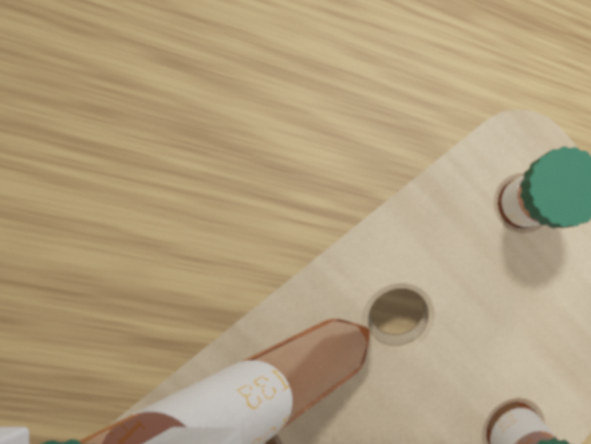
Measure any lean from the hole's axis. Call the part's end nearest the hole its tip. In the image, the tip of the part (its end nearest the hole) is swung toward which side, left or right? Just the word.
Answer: right
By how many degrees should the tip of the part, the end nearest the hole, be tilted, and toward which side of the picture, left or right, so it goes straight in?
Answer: 23° to the left
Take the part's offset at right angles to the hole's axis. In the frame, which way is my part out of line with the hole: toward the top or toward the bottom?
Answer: bottom
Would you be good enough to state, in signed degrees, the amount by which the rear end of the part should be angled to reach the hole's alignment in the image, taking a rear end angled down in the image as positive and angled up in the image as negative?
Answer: -8°
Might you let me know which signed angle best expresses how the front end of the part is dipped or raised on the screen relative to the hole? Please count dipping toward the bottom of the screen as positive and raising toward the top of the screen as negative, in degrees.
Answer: -8°
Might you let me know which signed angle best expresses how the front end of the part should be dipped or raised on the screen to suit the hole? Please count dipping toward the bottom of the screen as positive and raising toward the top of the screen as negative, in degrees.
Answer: +8°
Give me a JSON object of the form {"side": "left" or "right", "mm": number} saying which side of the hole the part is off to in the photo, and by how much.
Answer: {"side": "left", "mm": 7.4}
